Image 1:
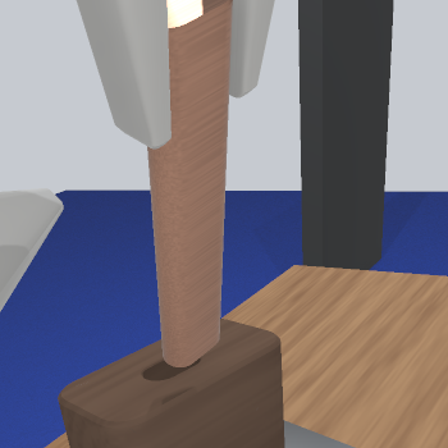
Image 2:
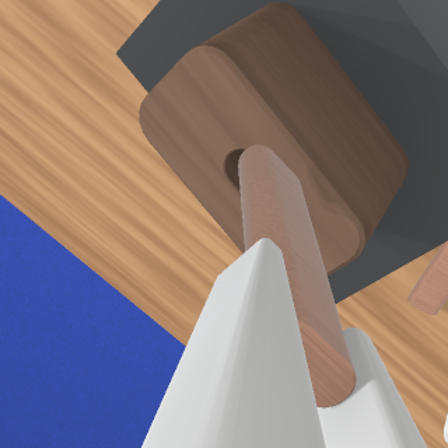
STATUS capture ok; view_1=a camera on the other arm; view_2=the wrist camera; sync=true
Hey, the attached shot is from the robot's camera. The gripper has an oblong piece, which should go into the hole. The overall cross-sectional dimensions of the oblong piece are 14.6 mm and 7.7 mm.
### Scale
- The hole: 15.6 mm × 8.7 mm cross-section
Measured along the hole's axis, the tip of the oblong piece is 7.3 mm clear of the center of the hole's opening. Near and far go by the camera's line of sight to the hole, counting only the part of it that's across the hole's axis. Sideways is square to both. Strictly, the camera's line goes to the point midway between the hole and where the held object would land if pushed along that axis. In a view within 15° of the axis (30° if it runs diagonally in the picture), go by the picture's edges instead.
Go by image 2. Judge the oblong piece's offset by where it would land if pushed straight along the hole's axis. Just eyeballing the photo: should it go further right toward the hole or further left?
It should go further left.
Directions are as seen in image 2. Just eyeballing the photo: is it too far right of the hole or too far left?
It's too far right.
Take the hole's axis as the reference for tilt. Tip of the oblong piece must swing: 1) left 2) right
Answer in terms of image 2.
2
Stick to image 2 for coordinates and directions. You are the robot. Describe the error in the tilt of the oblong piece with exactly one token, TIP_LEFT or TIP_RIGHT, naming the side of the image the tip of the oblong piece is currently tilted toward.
TIP_LEFT
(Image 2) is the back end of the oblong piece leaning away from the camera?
no
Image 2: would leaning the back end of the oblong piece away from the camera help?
yes
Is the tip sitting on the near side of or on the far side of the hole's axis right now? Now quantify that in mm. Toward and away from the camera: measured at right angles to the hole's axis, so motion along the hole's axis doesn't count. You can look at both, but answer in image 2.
Near side, 8 mm
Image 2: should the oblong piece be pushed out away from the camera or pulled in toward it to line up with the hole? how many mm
pushed out away from the camera, 8 mm
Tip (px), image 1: (191, 346)
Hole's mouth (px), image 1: (171, 365)
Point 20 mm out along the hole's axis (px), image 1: (160, 284)
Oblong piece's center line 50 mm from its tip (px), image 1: (187, 132)
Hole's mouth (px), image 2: (253, 182)
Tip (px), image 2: (269, 175)
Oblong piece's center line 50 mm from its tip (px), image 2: (292, 295)
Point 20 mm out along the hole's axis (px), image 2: (214, 223)
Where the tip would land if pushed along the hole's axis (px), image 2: (282, 162)
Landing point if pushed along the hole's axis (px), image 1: (194, 375)
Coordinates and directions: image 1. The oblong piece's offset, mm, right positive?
5 mm
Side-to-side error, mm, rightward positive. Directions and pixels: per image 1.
5 mm
